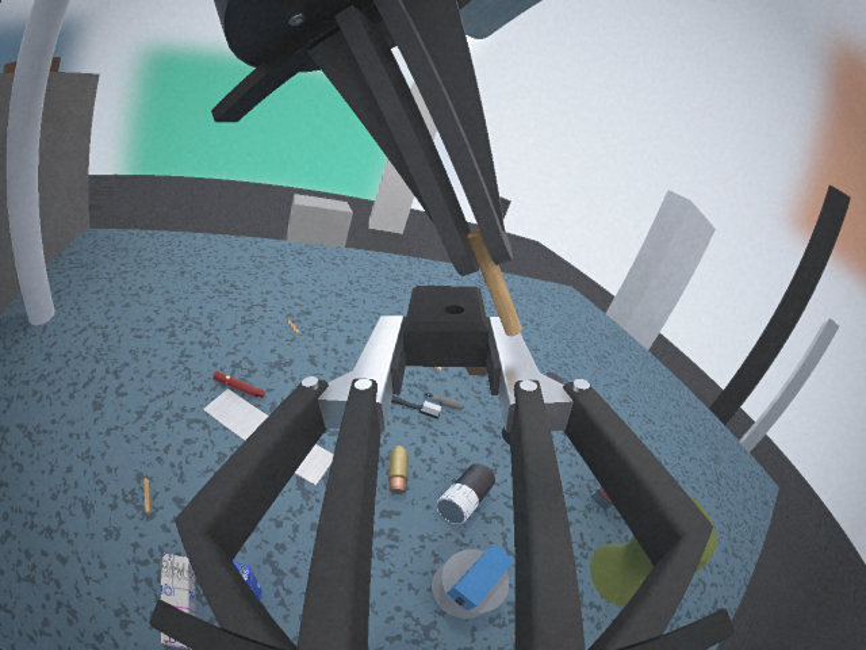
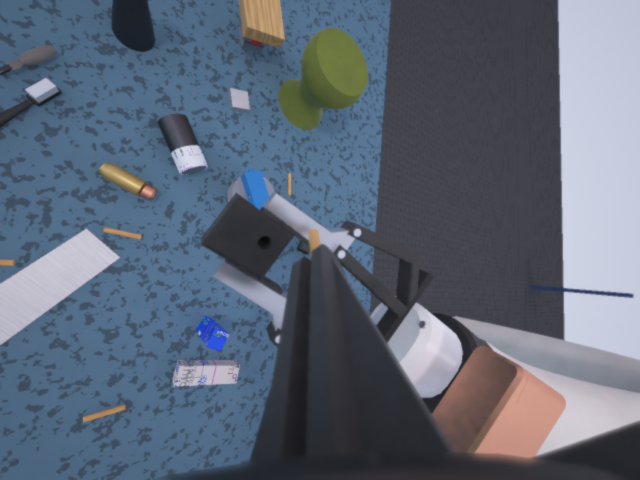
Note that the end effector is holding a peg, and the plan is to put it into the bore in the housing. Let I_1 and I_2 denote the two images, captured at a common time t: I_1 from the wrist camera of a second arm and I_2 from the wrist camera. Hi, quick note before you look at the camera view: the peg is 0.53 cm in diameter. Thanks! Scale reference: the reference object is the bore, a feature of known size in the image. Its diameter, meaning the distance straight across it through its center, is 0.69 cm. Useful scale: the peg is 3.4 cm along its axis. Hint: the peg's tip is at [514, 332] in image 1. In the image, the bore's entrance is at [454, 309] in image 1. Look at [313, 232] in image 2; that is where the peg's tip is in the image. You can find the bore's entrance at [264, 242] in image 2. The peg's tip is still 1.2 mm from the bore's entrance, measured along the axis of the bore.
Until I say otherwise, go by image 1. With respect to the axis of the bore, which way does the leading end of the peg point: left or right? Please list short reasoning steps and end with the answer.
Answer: Leading end at [514, 332]
30 mm back along its center line: [479, 243]
If it were straight, that would be at [524, 237]
The difference has a component of 44.0 px left
At about 3.67 px/mm, that's 44.0 / 3.67 = 12.0 mm
Its tail end leans asin(12.0 / 30) = 24° that way, so its leading end points right
Answer: Right
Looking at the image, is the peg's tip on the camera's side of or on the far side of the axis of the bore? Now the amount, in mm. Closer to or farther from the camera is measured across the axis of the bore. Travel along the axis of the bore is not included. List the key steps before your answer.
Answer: Image 1: leading end at [514, 332], bore at [454, 309]
Image 2: leading end at [313, 232], bore at [264, 242]
Let g be the gap along the axis, d the offset away from image 1's camera, and s the offset to the right in image 1
s ≈ 20.1 mm
In image 1 it looks -6.6 mm out along the axis: 0.88 g + 0.47 d - 0.05 s = -6.6
In image 2 it looks 11.0 mm out along the axis: 0.32 g - 0.94 d - 0.15 s = 11.0
Solving: g = 1.4 mm, d = -14.4 mm
Answer: Camera's side, 14.4 mm
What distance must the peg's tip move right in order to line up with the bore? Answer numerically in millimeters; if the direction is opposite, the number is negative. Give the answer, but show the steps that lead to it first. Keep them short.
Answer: Leading end at [514, 332], bore at [454, 309]
Gap along the axis ≈ 1.2 mm
Pushed straight in, it lands at [513, 335]
Its miss has a component of 61.1 px right
Scale that way ≈ 3.04 px/mm
Offset = 61.1 / 3.04 = 20.1 mm
Answer: -20.1
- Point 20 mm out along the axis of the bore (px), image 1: [455, 255]
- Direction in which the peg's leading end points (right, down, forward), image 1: [0.40, 0.82, 0.41]
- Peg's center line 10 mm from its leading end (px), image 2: [314, 242]
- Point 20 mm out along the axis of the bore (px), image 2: [274, 255]
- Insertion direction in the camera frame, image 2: [-0.39, -0.24, 0.89]
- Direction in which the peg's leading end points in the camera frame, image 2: [-0.09, -0.51, 0.86]
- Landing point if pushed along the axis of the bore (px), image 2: [312, 232]
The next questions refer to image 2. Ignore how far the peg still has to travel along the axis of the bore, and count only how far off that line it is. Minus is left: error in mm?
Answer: 24.6 mm
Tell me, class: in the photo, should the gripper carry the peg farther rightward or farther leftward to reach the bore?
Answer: It should carry it farther leftward.
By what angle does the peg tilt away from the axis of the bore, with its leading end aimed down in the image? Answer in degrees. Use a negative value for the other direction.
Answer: -16
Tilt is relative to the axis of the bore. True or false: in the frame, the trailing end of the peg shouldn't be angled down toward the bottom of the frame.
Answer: True
